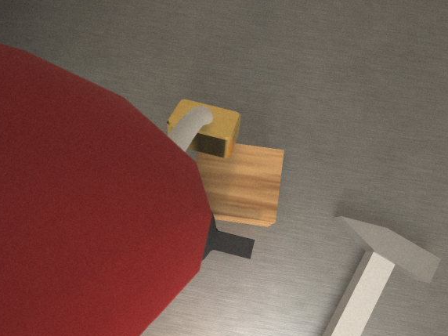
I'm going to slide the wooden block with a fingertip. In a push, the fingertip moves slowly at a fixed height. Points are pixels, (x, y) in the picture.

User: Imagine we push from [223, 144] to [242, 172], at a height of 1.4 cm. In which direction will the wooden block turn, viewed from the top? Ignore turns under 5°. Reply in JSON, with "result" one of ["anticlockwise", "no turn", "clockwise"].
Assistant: {"result": "clockwise"}
